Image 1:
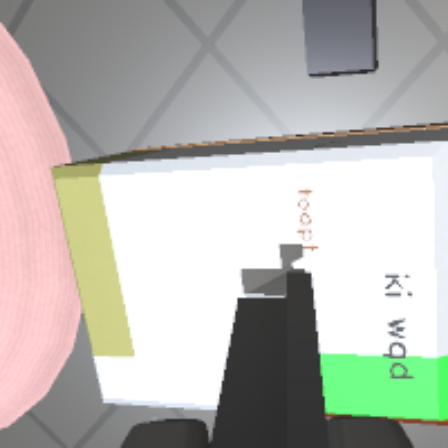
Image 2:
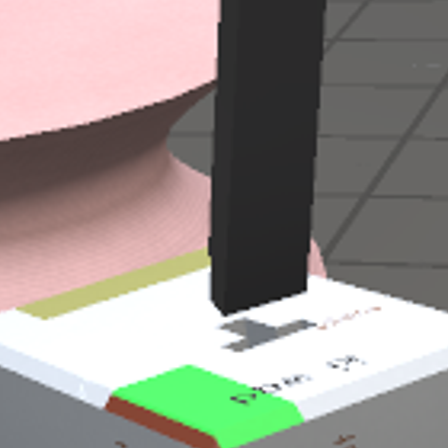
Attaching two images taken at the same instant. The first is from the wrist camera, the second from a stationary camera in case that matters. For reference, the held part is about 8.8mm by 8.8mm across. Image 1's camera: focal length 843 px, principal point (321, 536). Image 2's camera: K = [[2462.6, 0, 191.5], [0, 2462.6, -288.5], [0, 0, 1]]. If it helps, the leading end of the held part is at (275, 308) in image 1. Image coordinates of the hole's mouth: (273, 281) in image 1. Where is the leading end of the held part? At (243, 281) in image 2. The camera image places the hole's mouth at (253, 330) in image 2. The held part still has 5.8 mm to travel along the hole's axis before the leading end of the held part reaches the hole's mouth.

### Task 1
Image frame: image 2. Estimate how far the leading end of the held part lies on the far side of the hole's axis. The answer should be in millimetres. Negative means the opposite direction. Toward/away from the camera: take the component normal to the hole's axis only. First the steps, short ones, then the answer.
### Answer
Image 2: leading end at (243, 281), hole at (253, 330)
Image 1: leading end at (275, 308), hole at (273, 281)
Let g be the gap along the axis, d the offset away from image 2's camera, and s the offset to the right in image 2
s ≈ -0.2 mm
In image 2 it looks 4.6 mm out along the axis: 0.96 g + 0.29 d = 4.6
In image 1 it looks 2.8 mm across the axis (down is positive): -0.8 d - 0.6 s = 2.8
Solving: g = 5.8 mm, d = -3.4 mm
Answer: -3.4
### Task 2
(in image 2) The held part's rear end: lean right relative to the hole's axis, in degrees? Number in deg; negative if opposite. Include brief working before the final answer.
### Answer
Leading end at (243, 281)
20 mm back along its center line: (252, 102)
If it were straight, that would be at (208, 72)
The difference has a component of 37.8 px right
At about 10.84 px/mm, that's 37.8 / 10.84 = 3.5 mm
Its rear end leans asin(3.5 / 20) = 10° that way, so its leading end points left
Answer: 10
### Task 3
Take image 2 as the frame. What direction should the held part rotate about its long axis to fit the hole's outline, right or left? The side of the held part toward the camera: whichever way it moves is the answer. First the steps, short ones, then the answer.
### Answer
Across its leading end, its midline runs from (205, 292) to (280, 270)
Matched to the hole, that would run from (207, 294) to (278, 268)
So it's rolled about 5° left
Answer: Right
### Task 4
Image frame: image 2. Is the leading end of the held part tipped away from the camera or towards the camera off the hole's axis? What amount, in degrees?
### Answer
23° away
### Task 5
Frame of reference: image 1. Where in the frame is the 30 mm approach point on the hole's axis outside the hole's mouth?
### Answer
(141, 353)
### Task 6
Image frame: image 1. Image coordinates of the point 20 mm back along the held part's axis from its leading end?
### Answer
(273, 363)
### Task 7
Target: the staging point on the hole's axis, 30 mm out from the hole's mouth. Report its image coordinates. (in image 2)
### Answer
(203, 22)
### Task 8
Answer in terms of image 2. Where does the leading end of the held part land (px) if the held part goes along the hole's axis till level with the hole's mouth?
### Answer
(253, 340)
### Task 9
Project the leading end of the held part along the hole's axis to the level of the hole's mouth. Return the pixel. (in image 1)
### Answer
(295, 296)
